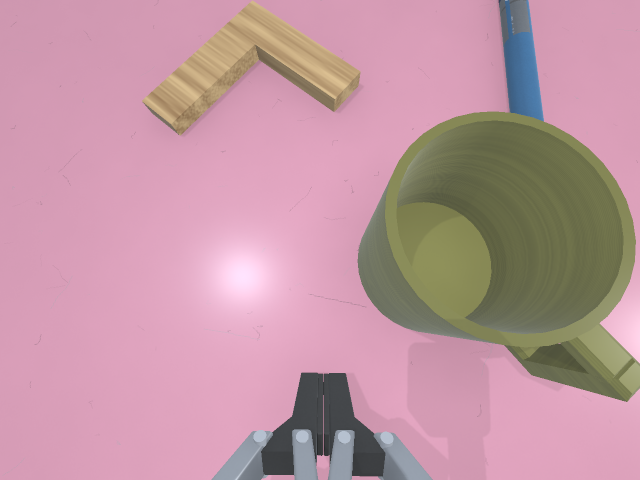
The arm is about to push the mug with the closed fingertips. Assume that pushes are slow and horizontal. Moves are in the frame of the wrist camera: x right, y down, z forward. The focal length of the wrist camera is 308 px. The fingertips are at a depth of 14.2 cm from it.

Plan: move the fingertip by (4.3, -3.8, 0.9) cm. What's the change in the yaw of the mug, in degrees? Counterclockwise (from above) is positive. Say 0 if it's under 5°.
0

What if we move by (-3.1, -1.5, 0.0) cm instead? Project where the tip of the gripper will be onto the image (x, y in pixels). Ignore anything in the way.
(255, 350)
